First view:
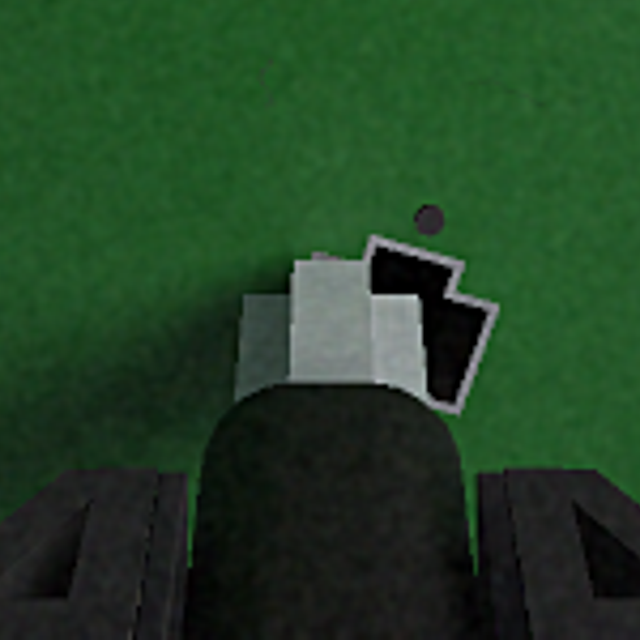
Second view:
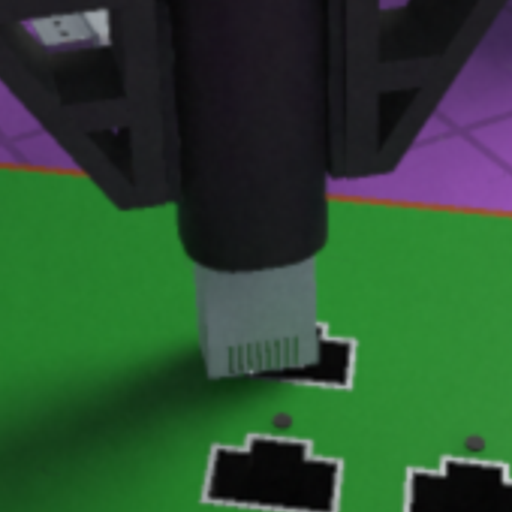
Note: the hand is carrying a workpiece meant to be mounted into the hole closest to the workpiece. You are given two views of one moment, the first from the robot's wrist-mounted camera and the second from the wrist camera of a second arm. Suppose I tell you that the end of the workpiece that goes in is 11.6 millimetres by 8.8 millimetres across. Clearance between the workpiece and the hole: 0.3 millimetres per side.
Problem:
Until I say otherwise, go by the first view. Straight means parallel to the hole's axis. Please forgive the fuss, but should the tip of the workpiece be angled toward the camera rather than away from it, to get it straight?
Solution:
Yes
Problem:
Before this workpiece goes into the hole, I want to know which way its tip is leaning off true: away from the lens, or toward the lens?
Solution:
Away from the lens
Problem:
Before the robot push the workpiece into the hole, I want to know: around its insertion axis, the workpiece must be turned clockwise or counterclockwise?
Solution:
Clockwise
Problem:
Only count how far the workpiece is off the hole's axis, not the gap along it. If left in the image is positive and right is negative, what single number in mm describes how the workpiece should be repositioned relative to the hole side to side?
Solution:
-3.8 mm
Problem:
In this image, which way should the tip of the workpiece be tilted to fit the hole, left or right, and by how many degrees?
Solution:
Left, 2 degrees
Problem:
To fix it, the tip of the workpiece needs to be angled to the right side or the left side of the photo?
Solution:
It needs to be angled to the left side.
